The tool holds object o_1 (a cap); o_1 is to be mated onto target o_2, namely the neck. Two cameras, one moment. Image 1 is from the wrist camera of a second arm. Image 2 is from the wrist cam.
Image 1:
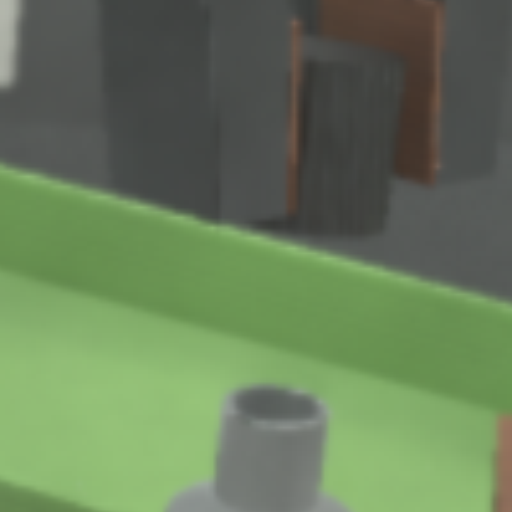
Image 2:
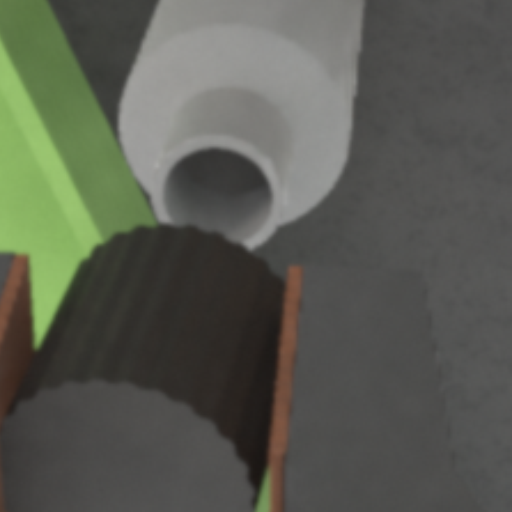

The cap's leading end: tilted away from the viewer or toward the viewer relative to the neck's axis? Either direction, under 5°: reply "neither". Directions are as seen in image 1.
toward
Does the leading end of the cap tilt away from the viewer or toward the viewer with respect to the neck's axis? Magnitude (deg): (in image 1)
toward, 8°
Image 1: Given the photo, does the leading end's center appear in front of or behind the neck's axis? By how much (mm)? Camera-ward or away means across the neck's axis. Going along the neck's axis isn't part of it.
in front, 0.1 mm
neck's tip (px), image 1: [276, 405]
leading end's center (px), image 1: [300, 219]
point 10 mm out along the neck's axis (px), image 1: [285, 323]
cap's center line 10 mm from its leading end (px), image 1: [311, 130]
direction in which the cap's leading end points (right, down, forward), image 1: [-0.12, 0.98, 0.16]
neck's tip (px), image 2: [217, 197]
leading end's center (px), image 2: [183, 323]
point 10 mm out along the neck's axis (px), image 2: [204, 250]
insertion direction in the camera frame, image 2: [0.06, -0.42, 0.91]
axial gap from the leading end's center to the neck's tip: 22.6 mm
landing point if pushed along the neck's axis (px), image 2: [215, 193]
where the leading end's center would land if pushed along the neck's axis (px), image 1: [279, 406]
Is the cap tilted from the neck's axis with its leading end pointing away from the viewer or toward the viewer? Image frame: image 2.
toward
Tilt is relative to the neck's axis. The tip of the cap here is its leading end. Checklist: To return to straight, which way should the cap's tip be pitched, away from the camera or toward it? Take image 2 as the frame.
The tip should be pitched 7° away from the camera.
